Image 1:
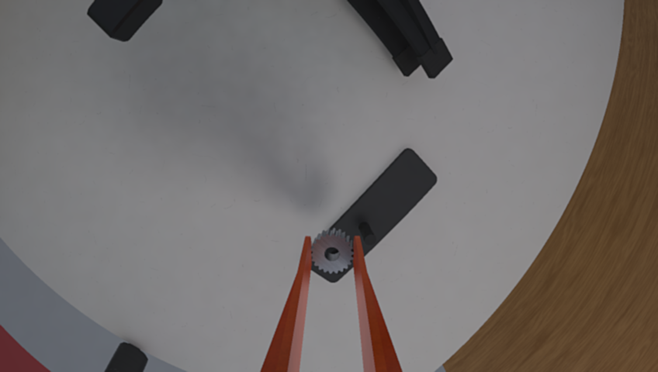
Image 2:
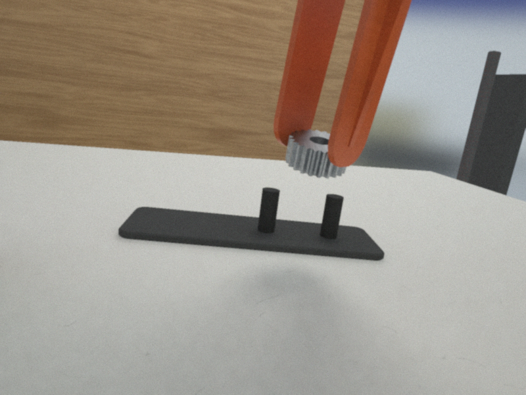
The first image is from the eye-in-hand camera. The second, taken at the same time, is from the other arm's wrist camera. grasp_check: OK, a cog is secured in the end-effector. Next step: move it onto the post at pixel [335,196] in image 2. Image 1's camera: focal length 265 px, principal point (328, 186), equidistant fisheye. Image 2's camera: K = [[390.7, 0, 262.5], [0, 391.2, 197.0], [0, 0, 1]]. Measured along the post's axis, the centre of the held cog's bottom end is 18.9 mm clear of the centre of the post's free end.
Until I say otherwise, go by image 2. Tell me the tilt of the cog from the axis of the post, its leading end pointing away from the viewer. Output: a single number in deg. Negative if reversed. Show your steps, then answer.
If it were straight, the cog would be seen about 81° from end-on
It's seen about 67° from end-on
Its rear end leans 81 - 67 = 14° toward the viewer, so its leading end points away from the viewer
Final answer: 14

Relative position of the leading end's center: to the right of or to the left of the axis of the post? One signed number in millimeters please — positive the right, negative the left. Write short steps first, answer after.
Leading end at (315, 164), post at (335, 196)
Gap along the axis ≈ 18.9 mm
Pushed straight on, it lands at (308, 207)
Its miss has a component of 24.2 px to the left
Scale that way ≈ 2.18 px/mm
Offset = 24.2 / 2.18 = 11.1 mm
Final answer: -11.1

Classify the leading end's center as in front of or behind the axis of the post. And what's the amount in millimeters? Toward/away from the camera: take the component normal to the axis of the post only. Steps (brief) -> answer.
Image 2: leading end at (315, 164), post at (335, 196)
Image 1: leading end at (333, 247), post at (339, 269)
Let g be the gap along the axis, d the offset away from image 2's camera, and s the offset to the right in image 2
s ≈ -11.1 mm
In image 2 it looks 11.7 mm out along the axis: 0.97 g + 0.22 d + 0.01 s = 11.7
In image 1 it looks -14.2 mm out along the axis: 0.6 g + 0.75 d + 0.3 s = -14.2
Solving: g = 18.9 mm, d = -29.6 mm
Final answer: In front, 29.6 mm
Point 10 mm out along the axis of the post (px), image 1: (341, 277)
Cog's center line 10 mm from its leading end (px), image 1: (332, 253)
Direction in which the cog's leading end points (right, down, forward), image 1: [0.09, -0.14, 0.99]
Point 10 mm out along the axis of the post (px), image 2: (338, 176)
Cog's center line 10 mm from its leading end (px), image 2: (320, 142)
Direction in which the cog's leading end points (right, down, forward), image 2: [-0.14, 0.87, 0.48]
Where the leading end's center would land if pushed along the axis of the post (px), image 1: (330, 233)

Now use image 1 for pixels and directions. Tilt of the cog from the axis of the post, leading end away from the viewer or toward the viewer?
Away

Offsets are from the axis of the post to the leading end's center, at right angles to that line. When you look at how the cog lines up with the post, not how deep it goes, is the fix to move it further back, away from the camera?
Yes

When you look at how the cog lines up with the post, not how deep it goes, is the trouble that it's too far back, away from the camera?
No
